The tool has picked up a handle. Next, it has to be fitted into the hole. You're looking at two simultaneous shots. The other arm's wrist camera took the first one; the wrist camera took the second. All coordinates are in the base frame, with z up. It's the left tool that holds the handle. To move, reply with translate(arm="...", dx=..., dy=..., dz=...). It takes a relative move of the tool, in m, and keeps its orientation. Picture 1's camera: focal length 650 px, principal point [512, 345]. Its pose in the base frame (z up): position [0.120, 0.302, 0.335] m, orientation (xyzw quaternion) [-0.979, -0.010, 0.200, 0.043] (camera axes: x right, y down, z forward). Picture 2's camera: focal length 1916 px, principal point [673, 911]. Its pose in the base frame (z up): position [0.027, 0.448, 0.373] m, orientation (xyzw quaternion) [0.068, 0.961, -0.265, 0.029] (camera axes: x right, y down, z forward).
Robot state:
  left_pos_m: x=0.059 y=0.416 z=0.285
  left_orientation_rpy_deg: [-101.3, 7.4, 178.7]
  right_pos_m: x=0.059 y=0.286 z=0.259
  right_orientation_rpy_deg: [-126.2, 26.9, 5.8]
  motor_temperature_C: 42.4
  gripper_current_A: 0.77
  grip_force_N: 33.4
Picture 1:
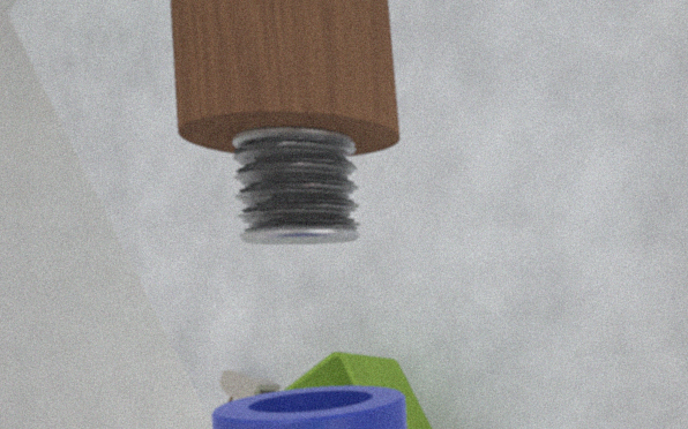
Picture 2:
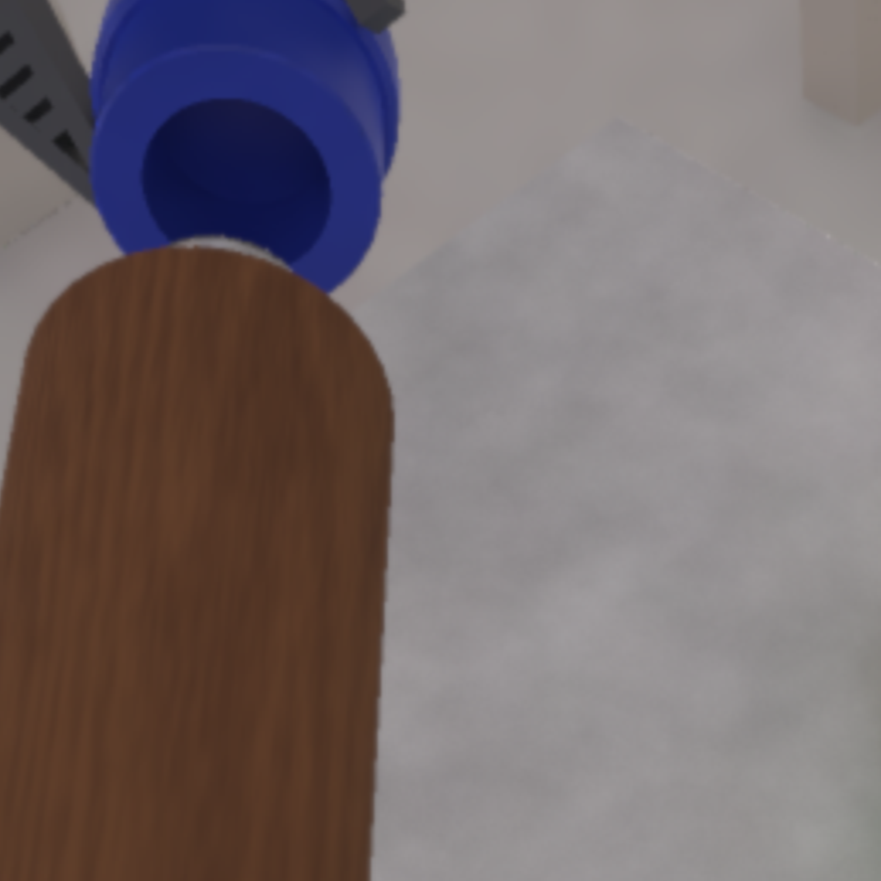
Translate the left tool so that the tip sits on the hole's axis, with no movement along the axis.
translate(arm="left", dx=0.000, dy=0.000, dz=0.000)
